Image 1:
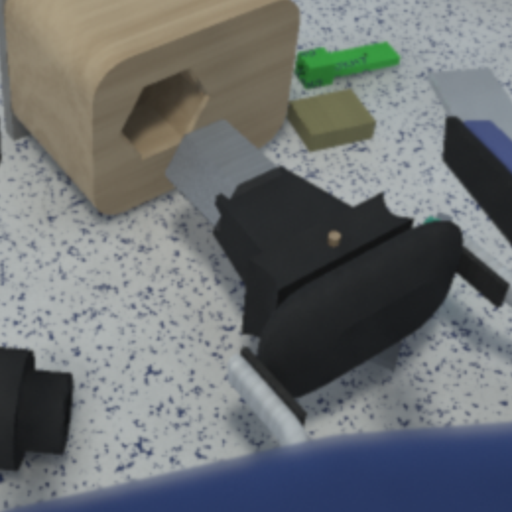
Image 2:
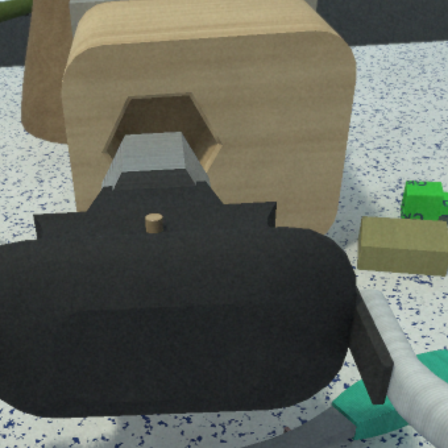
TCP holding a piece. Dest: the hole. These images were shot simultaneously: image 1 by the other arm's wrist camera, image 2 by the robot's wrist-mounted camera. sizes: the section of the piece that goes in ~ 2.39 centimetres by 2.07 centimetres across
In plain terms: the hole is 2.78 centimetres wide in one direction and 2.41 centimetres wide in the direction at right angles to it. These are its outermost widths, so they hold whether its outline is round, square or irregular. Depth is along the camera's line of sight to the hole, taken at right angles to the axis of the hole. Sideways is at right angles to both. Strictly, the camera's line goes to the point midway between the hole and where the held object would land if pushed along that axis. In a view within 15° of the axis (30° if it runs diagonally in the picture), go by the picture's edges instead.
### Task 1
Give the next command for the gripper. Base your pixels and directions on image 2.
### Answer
Move the piece 2 mm right. Then push it straight in.
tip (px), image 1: (201, 156)
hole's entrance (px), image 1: (165, 114)
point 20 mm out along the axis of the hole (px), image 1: (209, 157)
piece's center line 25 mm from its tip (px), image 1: (261, 213)
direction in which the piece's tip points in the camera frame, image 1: [-0.55, -0.52, 0.65]
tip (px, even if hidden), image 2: (155, 178)
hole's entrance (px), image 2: (162, 148)
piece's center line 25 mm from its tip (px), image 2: (156, 227)
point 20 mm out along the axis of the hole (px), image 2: (165, 182)
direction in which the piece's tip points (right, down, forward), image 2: [0.01, -0.62, 0.79]
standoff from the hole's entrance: 19 mm
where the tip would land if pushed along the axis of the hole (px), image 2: (153, 146)
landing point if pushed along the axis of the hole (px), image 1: (159, 115)
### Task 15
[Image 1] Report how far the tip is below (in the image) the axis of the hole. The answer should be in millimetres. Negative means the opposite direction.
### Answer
1
